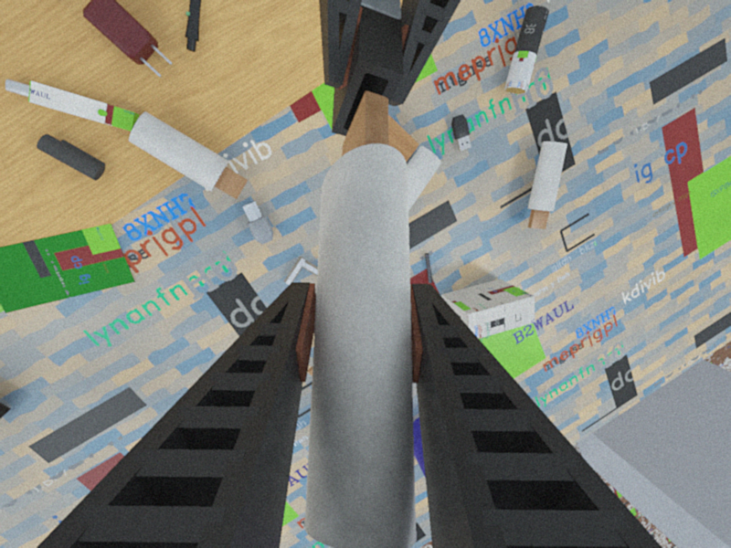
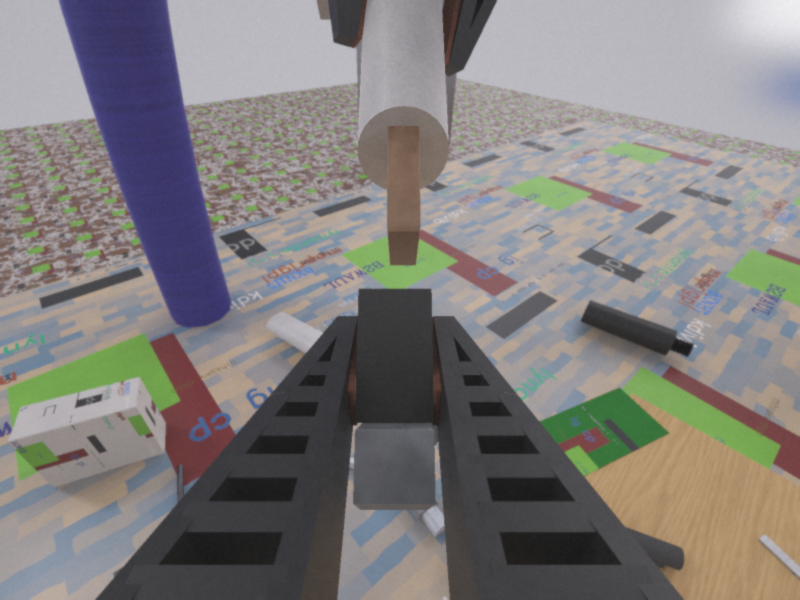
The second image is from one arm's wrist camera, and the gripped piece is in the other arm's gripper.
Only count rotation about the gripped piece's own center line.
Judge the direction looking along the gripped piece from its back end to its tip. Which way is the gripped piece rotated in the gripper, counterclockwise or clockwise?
clockwise
